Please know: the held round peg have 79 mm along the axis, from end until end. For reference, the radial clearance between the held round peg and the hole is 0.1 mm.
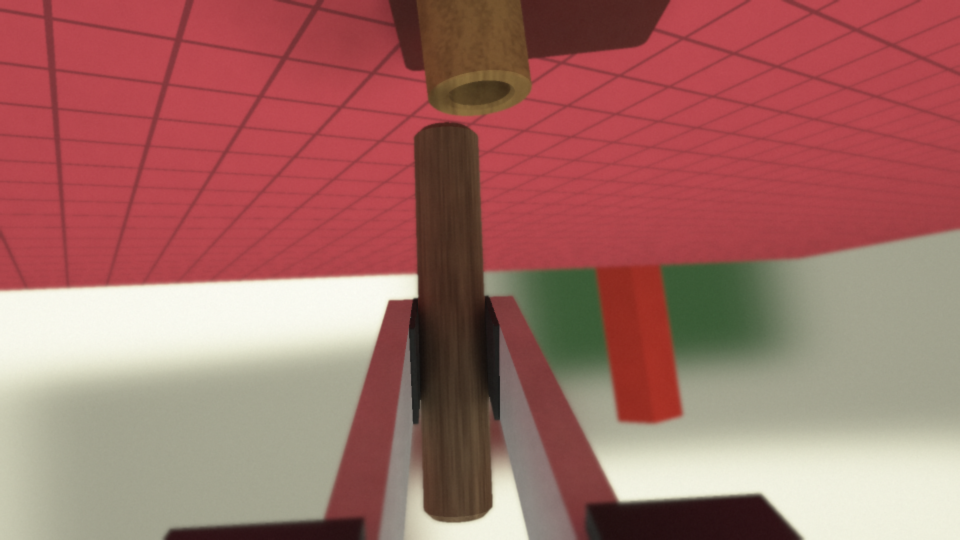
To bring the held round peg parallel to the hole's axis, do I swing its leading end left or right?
Left
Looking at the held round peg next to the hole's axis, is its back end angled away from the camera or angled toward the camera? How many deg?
Toward, 0.9°
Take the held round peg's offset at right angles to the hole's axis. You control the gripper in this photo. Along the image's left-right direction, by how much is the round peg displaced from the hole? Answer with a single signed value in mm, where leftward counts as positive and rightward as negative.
+8 mm
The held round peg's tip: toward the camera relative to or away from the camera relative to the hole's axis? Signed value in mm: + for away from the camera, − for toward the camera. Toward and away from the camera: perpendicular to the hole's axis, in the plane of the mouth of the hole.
-6
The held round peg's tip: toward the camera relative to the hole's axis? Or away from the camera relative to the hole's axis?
Toward
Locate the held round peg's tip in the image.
x=445, y=131
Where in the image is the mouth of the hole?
x=480, y=96
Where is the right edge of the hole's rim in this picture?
x=511, y=92
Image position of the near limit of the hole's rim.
x=479, y=82
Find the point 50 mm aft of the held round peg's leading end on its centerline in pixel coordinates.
x=453, y=367
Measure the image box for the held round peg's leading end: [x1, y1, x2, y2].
[420, 122, 470, 140]
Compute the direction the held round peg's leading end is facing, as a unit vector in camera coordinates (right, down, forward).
[-0.04, -0.99, 0.13]
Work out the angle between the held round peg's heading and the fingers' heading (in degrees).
70.2°
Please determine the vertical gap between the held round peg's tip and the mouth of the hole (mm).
9 mm
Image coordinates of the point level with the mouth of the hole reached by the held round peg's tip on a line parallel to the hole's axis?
x=440, y=89
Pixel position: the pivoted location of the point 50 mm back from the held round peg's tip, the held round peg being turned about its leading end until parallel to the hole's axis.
x=473, y=365
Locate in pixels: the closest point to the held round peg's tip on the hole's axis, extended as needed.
x=485, y=136
